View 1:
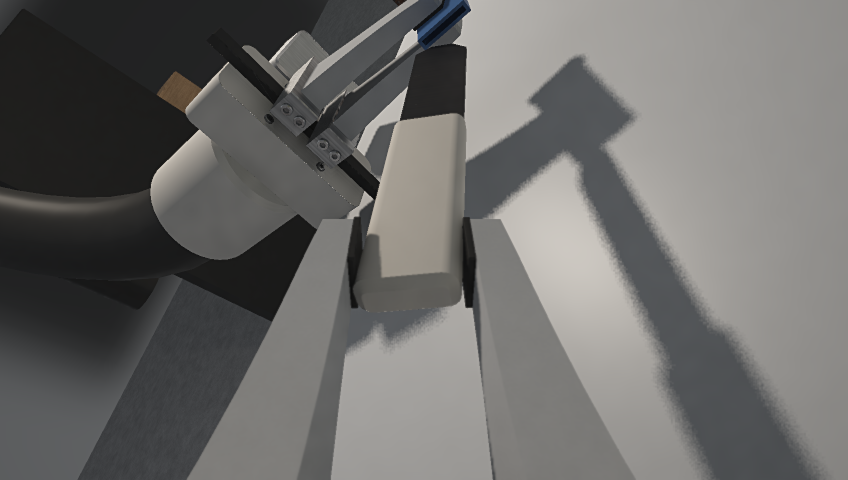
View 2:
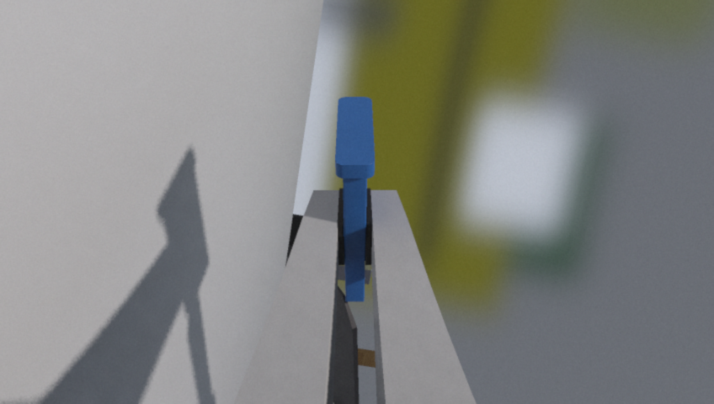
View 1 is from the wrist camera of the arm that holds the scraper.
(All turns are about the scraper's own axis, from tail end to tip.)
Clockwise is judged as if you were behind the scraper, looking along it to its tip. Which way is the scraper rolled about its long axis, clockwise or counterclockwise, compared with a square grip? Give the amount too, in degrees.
Counterclockwise, 11°
